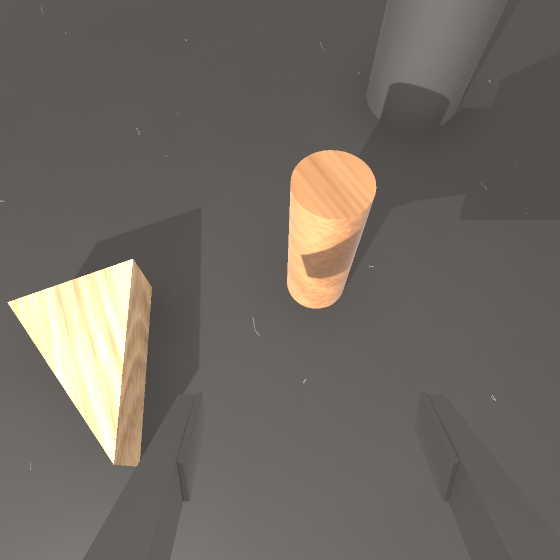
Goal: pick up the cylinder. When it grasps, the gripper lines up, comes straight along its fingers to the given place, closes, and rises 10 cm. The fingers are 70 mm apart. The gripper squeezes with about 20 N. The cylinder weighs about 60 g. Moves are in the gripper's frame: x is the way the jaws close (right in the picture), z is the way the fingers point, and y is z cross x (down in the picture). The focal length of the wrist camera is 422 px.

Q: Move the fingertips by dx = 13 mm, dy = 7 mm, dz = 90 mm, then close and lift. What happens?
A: The fingers miss it, and close on air.
